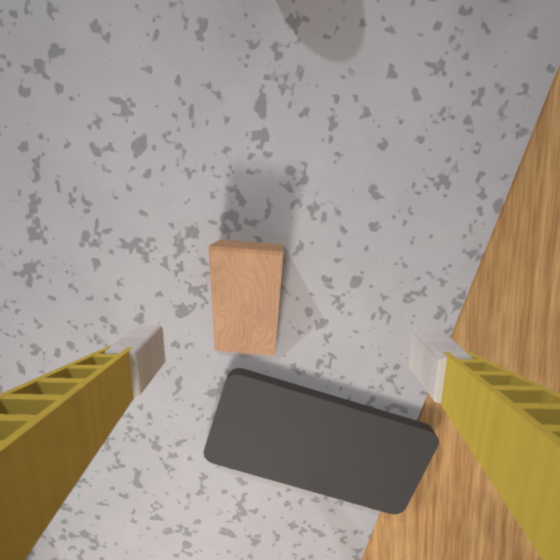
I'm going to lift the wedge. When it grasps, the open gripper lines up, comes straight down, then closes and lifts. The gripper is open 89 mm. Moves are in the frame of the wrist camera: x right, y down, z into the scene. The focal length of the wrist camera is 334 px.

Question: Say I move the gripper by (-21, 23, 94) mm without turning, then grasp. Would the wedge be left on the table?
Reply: Yes

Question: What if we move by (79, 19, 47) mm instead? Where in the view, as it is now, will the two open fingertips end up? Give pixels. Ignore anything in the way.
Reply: (352, 363) and (530, 365)

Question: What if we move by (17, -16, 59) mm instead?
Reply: (233, 293) and (398, 294)

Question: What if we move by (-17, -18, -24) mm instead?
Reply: (81, 297) and (384, 300)

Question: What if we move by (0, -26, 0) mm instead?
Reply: (164, 274) and (409, 276)

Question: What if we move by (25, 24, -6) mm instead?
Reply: (230, 416) and (490, 421)

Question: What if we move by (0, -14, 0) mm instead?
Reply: (164, 305) and (409, 308)

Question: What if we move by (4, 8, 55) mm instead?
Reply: (208, 339) and (377, 341)

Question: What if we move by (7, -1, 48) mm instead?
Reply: (210, 324) and (386, 327)
